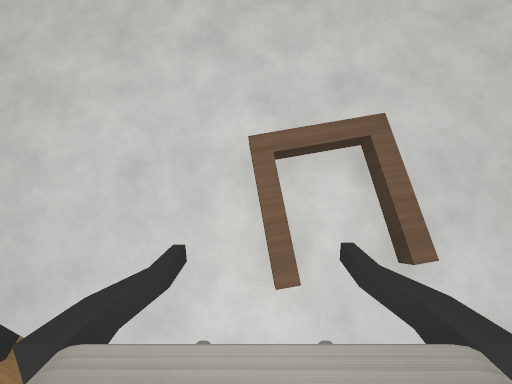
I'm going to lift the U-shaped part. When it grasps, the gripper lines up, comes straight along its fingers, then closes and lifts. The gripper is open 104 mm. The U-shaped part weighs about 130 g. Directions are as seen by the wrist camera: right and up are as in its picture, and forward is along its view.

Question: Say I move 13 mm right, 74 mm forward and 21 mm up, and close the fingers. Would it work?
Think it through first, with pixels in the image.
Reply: Open fingertips: (222, 211) and (323, 210)
Their height above the table: 11 mm
Way in: clear.
The fingers overlap it by 16 mm from their tips.
Width at the pads: 25 mm
Once gripped, the pads press on it about 5° from head-on.
Weight: about 130 g
Center of mass: (327, 180)
The pads can hold that.
Answer: Yes

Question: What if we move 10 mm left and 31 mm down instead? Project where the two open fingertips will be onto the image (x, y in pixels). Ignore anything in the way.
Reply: (171, 298) and (324, 297)

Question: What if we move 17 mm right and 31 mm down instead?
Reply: (211, 298) and (366, 297)

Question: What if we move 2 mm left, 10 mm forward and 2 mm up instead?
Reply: (188, 247) and (331, 245)

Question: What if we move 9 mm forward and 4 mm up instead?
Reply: (190, 243) and (334, 241)

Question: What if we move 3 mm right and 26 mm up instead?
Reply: (190, 215) and (344, 212)

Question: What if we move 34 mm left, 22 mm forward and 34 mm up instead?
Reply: (152, 202) and (285, 200)

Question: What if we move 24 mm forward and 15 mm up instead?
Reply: (196, 225) and (327, 223)
